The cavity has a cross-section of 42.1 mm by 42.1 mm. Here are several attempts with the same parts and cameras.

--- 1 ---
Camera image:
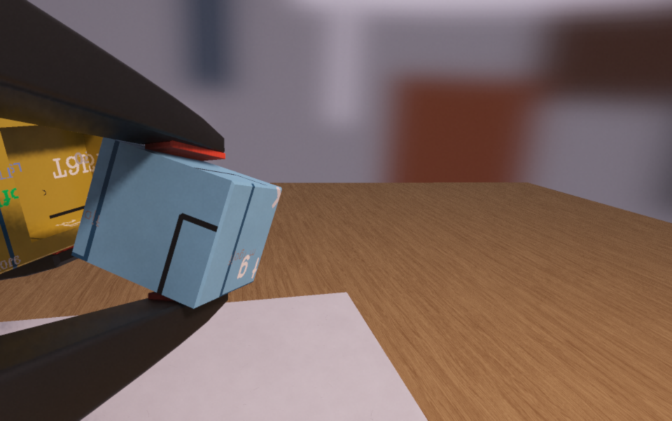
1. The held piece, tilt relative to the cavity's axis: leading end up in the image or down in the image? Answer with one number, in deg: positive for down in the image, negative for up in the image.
-17
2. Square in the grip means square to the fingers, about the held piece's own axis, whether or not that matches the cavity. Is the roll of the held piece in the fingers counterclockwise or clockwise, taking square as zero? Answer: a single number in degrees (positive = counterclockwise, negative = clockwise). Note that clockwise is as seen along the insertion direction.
+1
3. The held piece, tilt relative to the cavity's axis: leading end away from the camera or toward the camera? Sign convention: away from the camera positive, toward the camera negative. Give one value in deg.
-3
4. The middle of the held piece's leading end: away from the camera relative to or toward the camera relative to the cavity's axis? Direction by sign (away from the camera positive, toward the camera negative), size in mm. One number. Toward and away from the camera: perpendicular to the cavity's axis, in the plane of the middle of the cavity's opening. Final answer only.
-5.4
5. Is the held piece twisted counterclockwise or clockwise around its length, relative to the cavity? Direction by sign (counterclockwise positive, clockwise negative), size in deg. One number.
-16
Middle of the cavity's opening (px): [70, 176]
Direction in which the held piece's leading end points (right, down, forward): [-0.93, -0.32, 0.20]

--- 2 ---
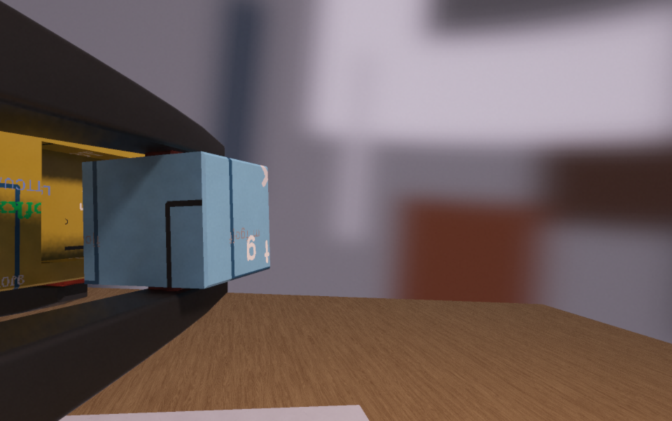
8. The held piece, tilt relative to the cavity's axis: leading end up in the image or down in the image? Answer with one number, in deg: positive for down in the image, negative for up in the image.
0
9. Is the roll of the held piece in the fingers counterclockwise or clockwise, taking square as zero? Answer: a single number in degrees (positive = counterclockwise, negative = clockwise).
0
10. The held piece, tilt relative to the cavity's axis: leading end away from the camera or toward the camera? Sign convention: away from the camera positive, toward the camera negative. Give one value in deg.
0
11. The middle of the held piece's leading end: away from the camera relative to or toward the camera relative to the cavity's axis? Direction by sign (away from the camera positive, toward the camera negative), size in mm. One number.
-0.9
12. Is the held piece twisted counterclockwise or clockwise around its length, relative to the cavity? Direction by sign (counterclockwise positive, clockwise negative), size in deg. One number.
+1
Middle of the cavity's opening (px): [97, 204]
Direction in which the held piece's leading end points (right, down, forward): [-0.95, 0.03, 0.31]

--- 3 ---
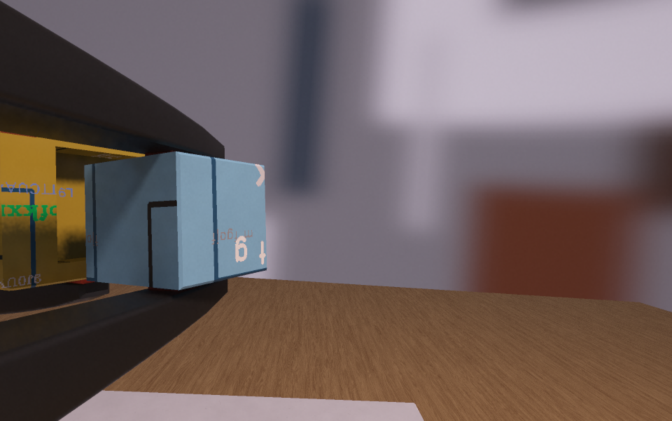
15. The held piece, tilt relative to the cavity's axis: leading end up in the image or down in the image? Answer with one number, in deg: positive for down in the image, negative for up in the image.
0
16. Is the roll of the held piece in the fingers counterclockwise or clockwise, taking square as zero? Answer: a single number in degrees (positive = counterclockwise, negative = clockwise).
0
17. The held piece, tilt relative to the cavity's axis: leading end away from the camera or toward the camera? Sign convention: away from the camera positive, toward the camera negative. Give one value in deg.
0
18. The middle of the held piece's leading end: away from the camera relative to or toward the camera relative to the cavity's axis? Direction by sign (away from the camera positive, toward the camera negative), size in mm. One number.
+0.8
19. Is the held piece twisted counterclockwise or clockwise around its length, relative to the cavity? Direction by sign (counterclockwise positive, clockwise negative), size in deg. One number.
0
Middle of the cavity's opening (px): [114, 205]
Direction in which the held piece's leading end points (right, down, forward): [-0.88, 0.03, 0.47]

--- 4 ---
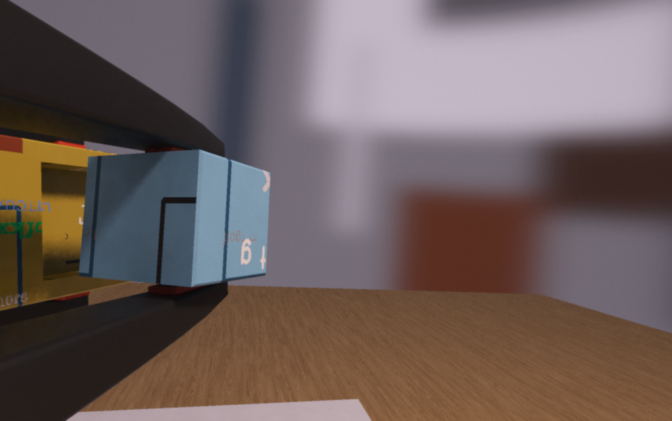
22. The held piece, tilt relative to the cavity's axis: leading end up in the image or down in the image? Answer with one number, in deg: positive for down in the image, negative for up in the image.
-2
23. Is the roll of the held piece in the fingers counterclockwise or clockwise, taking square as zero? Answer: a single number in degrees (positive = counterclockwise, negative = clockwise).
-4
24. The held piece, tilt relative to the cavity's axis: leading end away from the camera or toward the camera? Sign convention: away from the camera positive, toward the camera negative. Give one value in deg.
+3
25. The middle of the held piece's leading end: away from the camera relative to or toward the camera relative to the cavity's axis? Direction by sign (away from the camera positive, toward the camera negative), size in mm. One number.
-2.2
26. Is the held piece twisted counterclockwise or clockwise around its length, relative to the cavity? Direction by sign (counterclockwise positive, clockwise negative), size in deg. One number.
-4
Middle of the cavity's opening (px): [96, 220]
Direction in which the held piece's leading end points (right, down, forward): [-0.93, -0.01, 0.36]

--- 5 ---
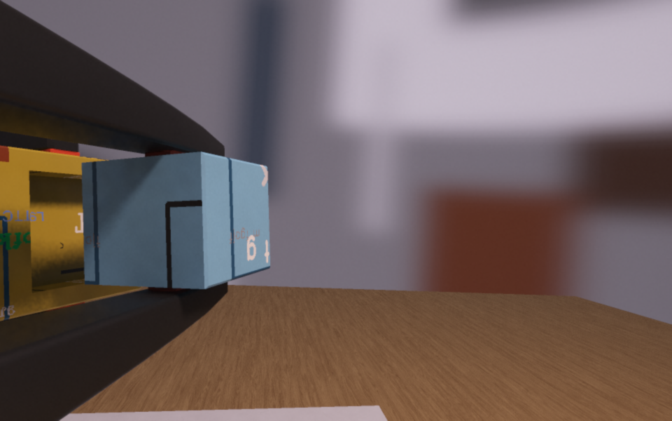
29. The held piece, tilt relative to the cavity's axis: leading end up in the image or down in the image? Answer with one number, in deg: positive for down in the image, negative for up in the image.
-1
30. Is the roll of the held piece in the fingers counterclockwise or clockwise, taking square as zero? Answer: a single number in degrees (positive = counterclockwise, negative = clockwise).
0
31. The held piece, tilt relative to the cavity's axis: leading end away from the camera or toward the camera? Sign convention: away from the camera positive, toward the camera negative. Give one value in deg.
-4
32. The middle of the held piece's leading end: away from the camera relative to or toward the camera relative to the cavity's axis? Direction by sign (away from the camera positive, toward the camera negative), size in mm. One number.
+1.4
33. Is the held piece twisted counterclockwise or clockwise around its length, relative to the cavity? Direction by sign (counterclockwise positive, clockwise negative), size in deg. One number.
0
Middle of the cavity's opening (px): [89, 228]
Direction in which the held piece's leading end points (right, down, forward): [-0.95, 0.03, 0.31]

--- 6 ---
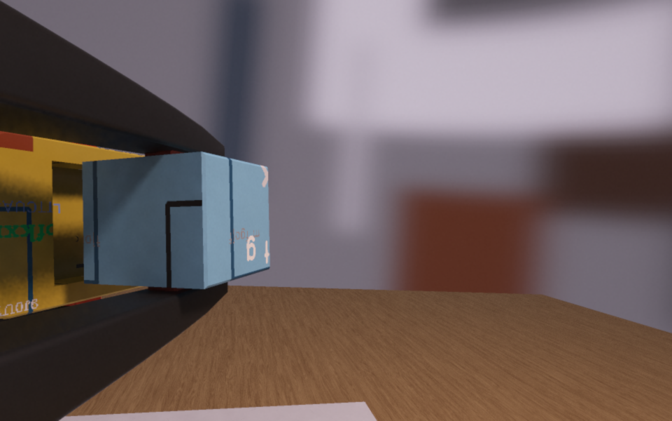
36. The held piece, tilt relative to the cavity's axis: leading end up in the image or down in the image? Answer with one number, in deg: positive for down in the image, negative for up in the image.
0
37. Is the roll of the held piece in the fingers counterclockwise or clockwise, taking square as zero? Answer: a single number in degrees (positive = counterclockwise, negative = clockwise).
0
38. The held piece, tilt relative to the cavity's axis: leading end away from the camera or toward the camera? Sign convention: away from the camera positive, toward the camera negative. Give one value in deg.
0
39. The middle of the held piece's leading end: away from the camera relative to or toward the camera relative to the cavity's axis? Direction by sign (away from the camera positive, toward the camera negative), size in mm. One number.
0.0
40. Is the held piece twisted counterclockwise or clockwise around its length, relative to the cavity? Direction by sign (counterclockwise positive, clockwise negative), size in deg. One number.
0
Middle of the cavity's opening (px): [108, 221]
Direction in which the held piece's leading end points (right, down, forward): [-0.95, 0.02, 0.31]

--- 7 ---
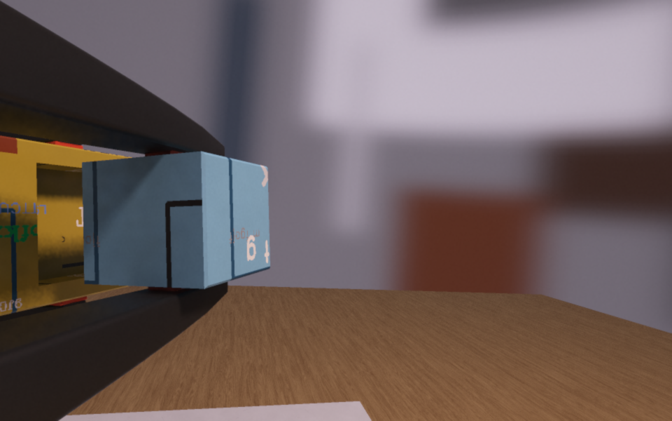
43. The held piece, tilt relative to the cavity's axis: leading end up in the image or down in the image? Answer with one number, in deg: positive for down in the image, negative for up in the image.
0
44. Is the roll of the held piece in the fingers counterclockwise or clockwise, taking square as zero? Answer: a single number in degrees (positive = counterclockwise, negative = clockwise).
0
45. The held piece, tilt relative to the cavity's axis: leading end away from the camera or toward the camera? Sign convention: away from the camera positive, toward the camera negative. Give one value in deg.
0
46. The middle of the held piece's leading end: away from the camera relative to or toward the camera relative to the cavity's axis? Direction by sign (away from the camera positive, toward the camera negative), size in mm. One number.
0.0
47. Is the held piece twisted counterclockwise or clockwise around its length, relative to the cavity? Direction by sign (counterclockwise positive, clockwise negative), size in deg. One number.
0
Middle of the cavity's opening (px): [93, 222]
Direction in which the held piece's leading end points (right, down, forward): [-0.95, 0.03, 0.31]

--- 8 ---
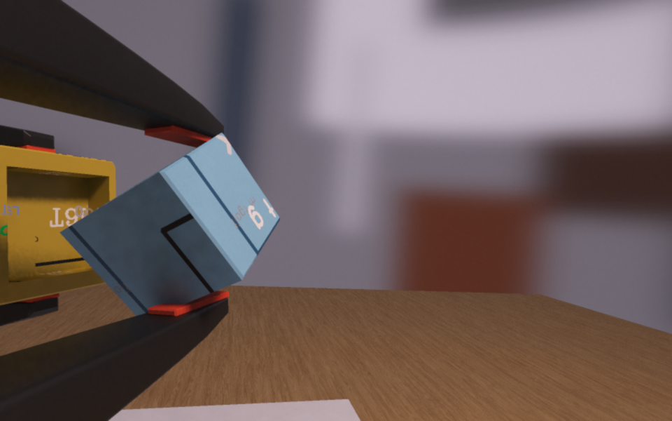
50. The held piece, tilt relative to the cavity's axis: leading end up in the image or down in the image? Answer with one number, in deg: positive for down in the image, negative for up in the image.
+20
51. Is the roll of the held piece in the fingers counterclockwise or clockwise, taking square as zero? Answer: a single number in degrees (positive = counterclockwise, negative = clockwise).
+29
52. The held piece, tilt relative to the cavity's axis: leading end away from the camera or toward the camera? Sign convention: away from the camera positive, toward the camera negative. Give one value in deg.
+6
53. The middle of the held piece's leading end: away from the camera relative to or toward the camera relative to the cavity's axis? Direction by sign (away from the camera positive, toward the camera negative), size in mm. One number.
+1.3
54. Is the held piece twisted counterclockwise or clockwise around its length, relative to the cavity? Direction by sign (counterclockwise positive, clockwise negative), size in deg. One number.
+28
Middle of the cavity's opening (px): [65, 222]
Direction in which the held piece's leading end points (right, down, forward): [-0.85, 0.38, 0.36]
